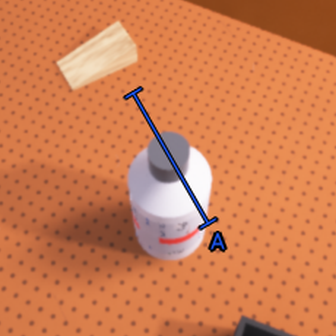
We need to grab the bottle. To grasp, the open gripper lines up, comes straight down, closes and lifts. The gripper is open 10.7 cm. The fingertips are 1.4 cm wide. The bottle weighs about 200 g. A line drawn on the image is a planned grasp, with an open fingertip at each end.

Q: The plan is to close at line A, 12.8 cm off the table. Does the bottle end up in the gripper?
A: Yes.
